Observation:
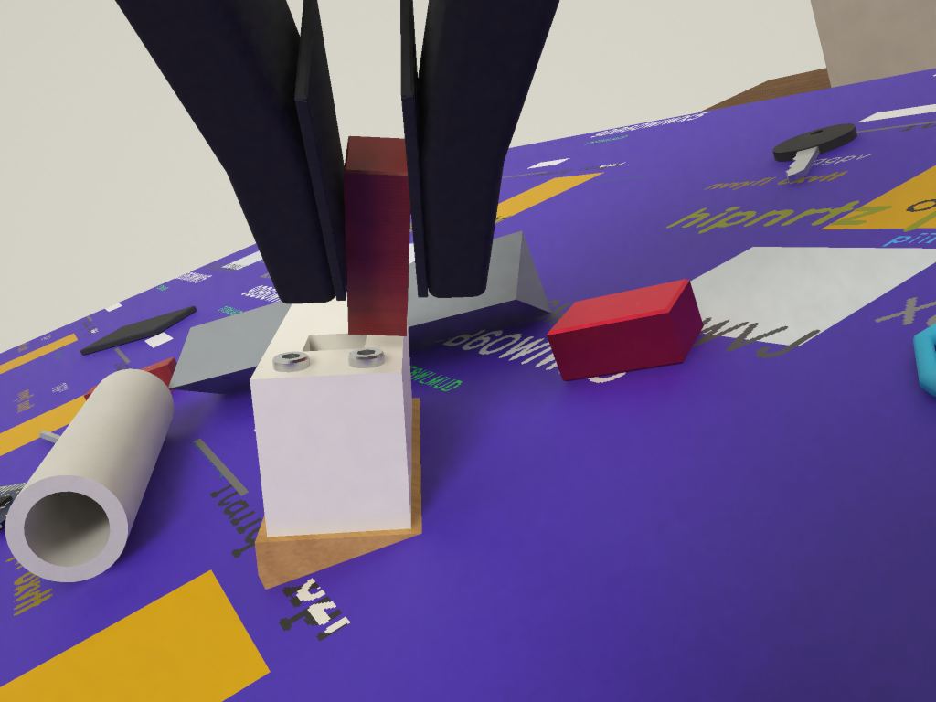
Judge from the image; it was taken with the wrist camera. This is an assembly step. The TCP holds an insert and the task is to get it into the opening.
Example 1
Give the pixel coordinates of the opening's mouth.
(335, 341)
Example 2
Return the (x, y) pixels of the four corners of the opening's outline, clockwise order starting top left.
(308, 335), (367, 332), (364, 348), (301, 351)
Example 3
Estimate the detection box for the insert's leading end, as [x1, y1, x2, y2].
[348, 297, 407, 337]
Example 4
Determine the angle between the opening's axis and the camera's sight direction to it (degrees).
75°
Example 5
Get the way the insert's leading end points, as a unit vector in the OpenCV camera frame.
[-0.06, 0.71, 0.70]
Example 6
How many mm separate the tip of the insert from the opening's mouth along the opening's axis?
5.5 mm
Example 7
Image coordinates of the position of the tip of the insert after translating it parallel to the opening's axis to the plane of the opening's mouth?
(381, 349)
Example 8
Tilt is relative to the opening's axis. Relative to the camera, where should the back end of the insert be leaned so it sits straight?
Away from the camera
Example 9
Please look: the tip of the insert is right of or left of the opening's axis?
right
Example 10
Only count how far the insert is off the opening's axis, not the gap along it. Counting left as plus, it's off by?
-7.4 mm
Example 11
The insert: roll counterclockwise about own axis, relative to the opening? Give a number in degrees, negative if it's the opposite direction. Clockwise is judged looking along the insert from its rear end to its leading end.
-1
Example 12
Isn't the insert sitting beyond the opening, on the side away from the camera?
No
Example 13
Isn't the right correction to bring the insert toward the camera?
No
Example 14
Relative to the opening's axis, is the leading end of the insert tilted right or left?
left
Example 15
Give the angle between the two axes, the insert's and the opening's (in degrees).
29°
